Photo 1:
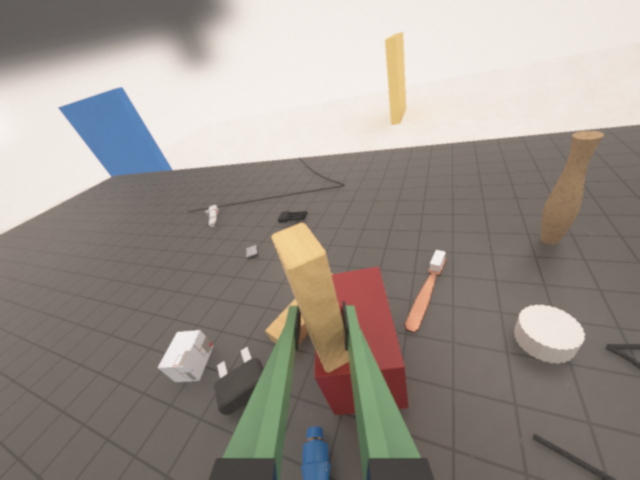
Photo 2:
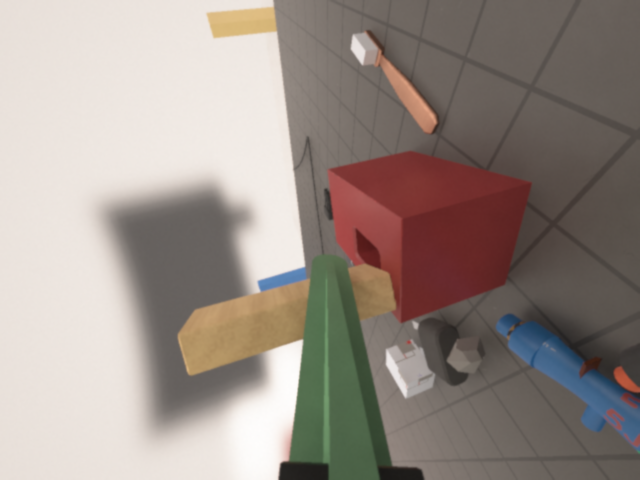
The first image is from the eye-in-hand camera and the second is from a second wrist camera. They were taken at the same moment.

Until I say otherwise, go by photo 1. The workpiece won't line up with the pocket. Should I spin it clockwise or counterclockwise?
Spin it 23° clockwise.
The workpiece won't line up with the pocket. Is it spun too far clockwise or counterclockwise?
It's spun 23° too far counterclockwise.
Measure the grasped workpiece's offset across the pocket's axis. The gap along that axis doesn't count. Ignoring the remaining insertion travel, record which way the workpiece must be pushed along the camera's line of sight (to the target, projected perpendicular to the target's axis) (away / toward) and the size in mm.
Away, 13 mm
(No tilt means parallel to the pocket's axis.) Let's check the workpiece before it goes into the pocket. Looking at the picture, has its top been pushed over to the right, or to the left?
Right
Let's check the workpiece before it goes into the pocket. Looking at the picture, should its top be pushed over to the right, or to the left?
Left
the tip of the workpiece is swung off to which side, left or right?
left
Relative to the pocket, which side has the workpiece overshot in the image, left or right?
Left
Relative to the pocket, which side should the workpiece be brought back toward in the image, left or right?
Right
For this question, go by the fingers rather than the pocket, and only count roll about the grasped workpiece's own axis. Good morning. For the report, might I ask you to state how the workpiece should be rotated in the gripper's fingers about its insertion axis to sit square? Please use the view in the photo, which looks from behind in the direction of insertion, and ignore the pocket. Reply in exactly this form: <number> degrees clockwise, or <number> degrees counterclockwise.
23 degrees clockwise
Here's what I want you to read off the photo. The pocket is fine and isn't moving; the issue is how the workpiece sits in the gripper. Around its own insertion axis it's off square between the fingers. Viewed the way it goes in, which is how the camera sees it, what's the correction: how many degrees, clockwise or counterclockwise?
23 degrees clockwise
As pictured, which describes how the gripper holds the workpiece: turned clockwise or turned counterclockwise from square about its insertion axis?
It's held turned counterclockwise from square.
